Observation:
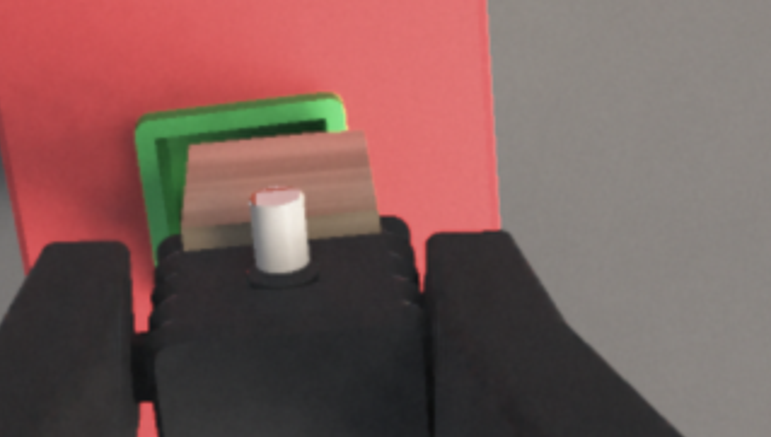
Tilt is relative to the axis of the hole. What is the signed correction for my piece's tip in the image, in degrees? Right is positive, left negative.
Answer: -1.9°
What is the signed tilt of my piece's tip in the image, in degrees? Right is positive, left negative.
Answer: 1.9°
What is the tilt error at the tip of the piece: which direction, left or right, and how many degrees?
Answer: Right, 1.9°
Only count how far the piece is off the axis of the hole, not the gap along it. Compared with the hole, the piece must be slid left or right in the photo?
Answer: Left
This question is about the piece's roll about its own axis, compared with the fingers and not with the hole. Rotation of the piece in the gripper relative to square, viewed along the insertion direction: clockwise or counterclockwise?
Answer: Counterclockwise
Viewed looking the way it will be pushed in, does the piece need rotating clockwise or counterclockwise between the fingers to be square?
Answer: clockwise
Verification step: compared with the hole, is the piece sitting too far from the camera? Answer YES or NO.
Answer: NO
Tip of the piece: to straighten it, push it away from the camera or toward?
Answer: Away
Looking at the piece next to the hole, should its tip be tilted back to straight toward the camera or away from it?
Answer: Its tip should be tilted back away from the camera.
